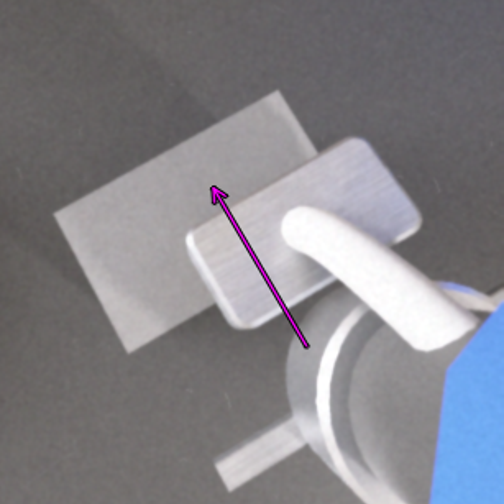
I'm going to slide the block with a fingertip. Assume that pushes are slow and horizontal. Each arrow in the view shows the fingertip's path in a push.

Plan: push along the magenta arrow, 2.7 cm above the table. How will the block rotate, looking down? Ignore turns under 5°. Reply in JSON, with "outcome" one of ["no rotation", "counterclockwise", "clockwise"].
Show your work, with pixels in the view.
The push goes from (306, 346) to (213, 188).
In the view, it goes mostly up.
The center of mass is at (194, 225). Projected to the push's height, it's at (191, 228).
The push's line passes right of the center of mass.
Pushing up, right of the center of mass, turns it counterclockwise.
Answer: {"outcome": "counterclockwise"}
